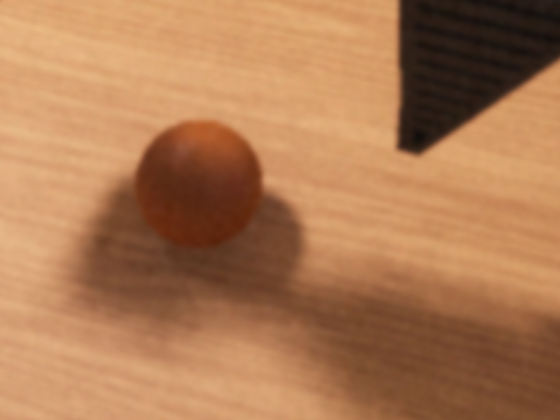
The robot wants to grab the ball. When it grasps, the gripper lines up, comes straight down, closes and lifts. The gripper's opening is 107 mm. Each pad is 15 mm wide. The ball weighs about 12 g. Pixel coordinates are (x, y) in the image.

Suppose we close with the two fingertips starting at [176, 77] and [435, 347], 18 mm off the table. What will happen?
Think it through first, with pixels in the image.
Way in: clear.
The fingers overlap it by 13 mm from their tips.
They only catch its edge, so the first finger pushes it aside.
Answer: A finger catches its edge, and pushes it aside.
